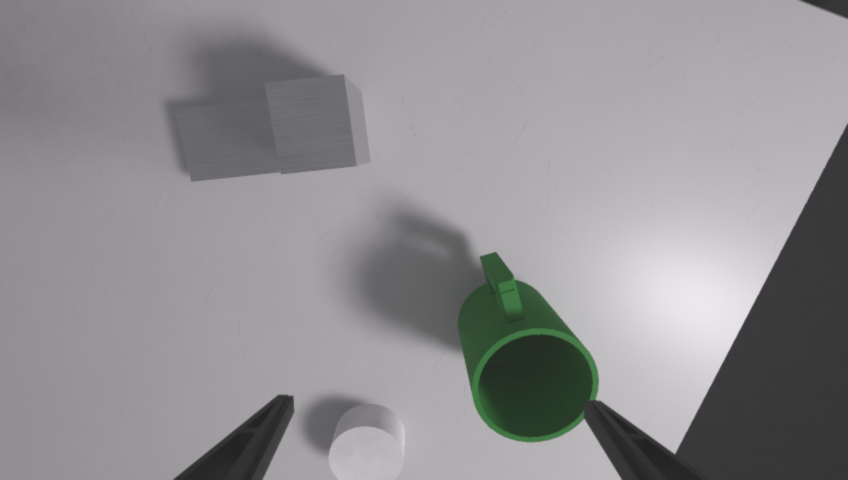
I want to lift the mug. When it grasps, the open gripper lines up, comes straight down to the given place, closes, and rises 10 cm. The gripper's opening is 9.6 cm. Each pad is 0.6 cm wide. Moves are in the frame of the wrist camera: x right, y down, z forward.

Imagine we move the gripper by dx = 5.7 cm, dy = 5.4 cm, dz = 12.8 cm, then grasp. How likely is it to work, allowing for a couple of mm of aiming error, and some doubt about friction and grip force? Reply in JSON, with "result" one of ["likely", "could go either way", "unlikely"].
{"result": "unlikely"}

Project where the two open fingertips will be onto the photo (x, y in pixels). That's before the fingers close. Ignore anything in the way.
(446, 407) and (594, 410)

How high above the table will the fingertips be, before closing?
6.3 cm

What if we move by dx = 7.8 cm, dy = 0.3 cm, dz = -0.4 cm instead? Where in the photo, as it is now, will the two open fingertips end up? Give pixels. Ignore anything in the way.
(535, 417) and (830, 422)

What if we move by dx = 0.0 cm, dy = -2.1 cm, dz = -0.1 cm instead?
(293, 340) and (584, 346)

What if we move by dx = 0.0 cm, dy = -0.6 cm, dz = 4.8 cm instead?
(328, 346) and (542, 350)

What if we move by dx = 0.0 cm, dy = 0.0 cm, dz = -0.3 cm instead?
(291, 406) and (586, 411)
